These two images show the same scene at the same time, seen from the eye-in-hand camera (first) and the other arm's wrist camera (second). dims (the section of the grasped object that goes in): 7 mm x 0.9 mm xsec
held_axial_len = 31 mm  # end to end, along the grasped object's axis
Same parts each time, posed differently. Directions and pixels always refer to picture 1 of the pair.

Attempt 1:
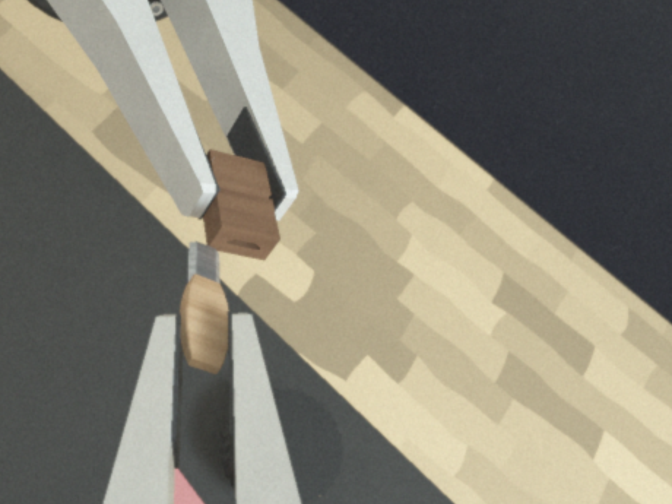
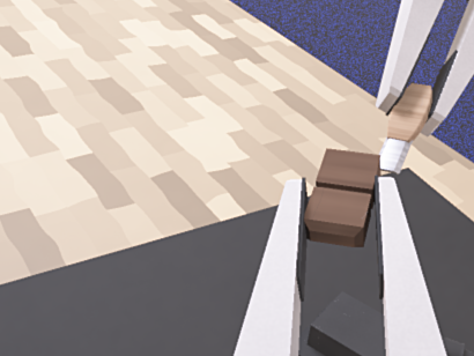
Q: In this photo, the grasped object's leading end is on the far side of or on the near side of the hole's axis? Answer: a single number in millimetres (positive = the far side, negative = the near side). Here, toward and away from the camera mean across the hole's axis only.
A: -2.1
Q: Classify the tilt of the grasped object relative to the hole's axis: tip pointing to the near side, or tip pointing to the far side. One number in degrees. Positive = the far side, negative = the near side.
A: 8
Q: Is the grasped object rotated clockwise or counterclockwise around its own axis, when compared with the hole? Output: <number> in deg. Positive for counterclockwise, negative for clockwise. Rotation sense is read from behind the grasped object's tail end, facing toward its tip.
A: -5
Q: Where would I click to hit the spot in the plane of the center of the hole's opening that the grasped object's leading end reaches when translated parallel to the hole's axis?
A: [205, 243]
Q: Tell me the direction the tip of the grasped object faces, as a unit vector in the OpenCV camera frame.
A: [-0.02, -0.72, 0.69]

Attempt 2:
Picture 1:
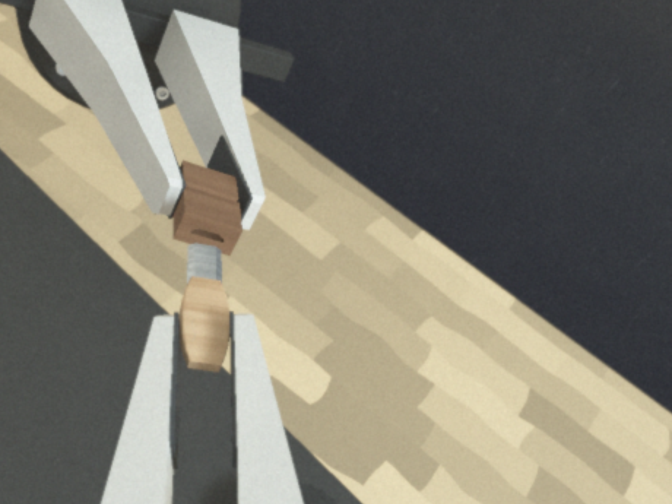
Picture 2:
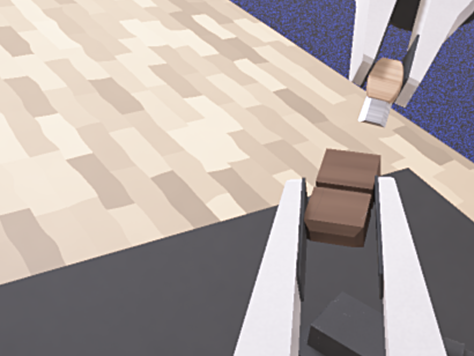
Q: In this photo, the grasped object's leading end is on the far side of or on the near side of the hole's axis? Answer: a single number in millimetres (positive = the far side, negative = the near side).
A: -4.6
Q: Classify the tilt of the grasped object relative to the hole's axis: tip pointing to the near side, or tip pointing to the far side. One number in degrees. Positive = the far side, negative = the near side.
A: -7
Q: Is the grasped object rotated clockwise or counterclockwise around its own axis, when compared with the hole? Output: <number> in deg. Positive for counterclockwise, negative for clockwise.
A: 9
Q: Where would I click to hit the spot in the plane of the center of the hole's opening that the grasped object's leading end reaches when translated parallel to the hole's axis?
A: [203, 217]
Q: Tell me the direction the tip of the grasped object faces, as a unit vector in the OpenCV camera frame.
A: [-0.02, -0.72, 0.69]

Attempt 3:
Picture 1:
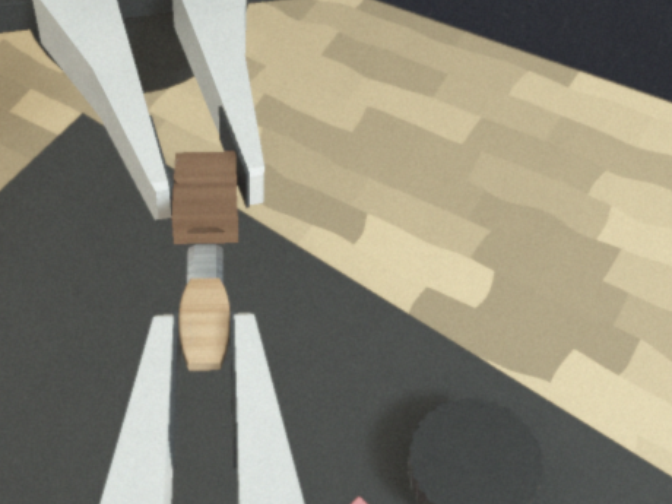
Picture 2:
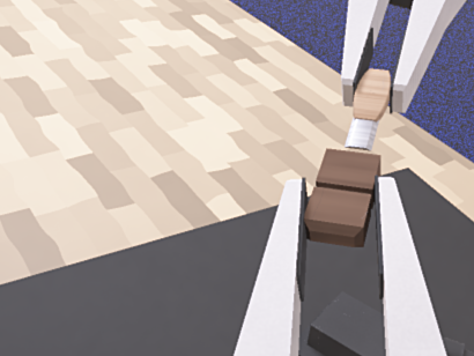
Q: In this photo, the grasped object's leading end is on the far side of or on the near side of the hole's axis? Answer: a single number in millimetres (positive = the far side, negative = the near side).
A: 0.0
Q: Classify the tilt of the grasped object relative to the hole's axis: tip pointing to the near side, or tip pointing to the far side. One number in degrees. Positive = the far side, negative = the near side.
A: 0
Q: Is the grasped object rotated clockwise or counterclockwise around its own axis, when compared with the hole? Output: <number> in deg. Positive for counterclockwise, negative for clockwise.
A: 0
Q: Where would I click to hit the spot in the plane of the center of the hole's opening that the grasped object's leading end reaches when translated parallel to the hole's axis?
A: [205, 230]
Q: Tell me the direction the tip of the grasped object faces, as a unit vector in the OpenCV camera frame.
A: [-0.02, -0.72, 0.69]

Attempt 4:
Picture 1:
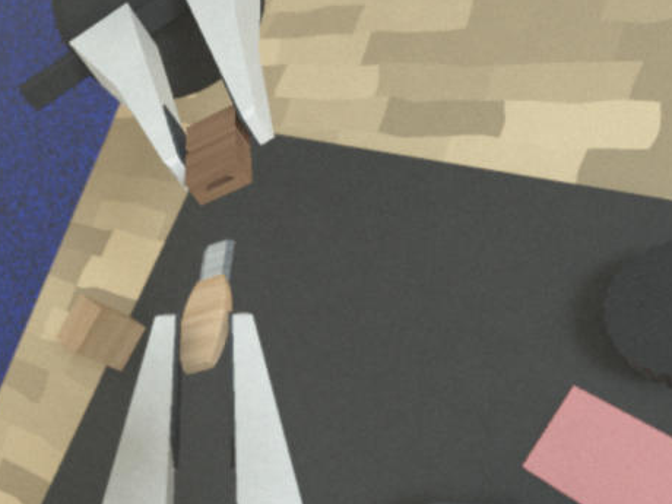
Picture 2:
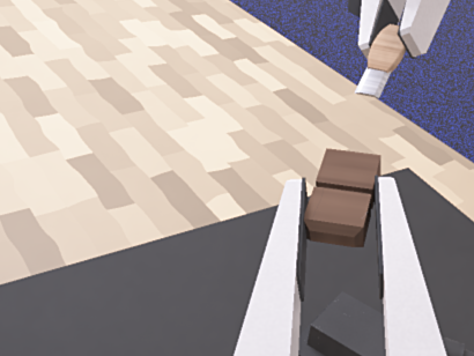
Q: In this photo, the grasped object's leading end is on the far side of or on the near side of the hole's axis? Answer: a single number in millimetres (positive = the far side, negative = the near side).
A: -2.5
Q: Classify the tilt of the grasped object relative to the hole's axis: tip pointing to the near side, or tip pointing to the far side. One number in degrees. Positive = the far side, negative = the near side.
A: -2
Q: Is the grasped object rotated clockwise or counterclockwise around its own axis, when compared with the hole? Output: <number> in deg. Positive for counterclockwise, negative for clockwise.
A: 0
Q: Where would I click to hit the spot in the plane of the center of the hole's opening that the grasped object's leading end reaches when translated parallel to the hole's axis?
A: [218, 173]
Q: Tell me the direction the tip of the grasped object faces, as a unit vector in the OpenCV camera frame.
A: [0.10, -0.74, 0.66]

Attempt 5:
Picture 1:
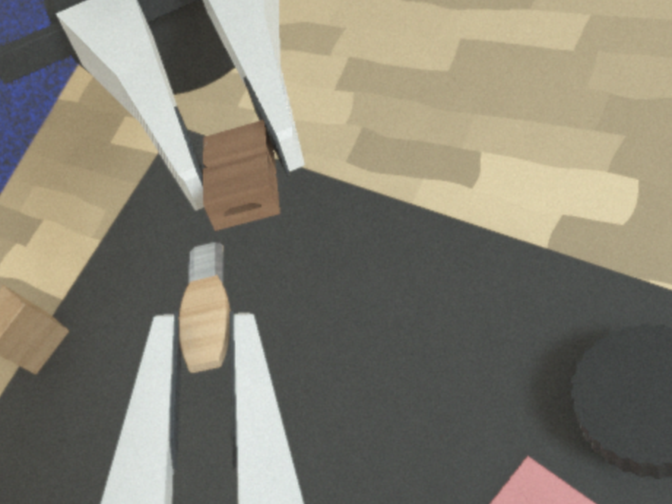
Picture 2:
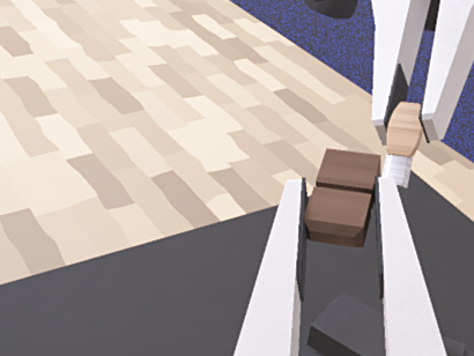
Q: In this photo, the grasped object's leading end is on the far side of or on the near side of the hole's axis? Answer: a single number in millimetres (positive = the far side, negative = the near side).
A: 9.6
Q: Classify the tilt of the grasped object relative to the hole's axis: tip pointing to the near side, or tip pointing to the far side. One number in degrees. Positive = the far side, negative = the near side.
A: 0
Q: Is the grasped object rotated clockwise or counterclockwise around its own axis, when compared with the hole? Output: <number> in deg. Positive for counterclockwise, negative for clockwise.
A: -1
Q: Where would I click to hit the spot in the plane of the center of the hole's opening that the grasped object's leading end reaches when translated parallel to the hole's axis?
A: [205, 245]
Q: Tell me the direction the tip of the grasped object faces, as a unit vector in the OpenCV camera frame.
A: [-0.02, -0.72, 0.69]

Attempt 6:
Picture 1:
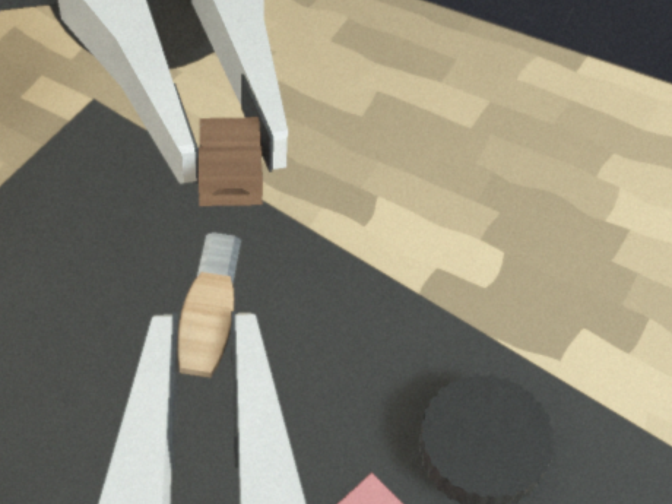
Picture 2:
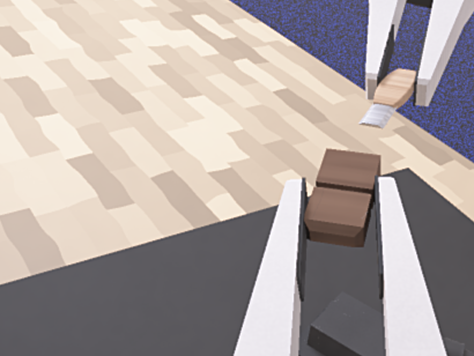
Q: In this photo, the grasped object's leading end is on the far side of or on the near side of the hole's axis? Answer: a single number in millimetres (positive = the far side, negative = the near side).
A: 0.0
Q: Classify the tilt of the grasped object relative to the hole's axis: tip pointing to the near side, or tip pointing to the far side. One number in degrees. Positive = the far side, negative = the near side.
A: -10
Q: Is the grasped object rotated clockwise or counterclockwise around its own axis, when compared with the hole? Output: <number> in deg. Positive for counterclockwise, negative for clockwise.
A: -4
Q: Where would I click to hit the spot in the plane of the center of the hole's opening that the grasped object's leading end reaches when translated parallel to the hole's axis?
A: [223, 191]
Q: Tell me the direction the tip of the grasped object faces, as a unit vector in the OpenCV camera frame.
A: [0.15, -0.82, 0.55]
